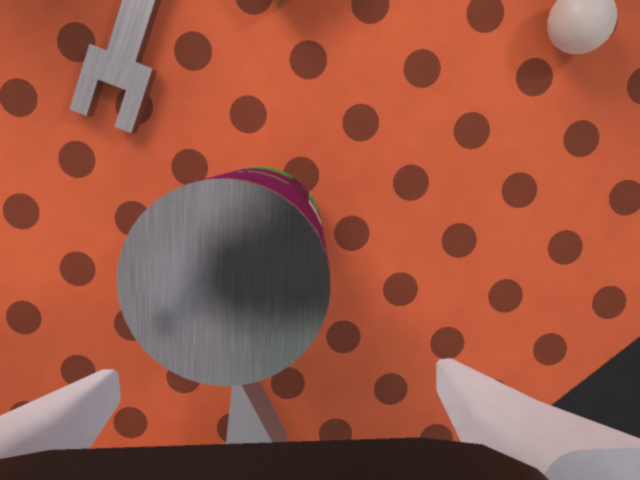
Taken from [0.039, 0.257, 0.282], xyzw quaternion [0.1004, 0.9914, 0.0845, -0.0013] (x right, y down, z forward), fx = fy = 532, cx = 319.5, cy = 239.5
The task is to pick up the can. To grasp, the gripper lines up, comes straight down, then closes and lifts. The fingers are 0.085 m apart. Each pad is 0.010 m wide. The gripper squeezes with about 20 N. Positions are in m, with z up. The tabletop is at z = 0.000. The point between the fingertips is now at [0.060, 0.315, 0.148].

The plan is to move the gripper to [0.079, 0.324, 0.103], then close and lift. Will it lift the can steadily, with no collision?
No.

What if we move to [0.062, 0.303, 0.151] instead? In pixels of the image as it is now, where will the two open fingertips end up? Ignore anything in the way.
[92, 349] and [422, 339]

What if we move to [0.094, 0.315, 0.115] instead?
[52, 362] and [310, 354]
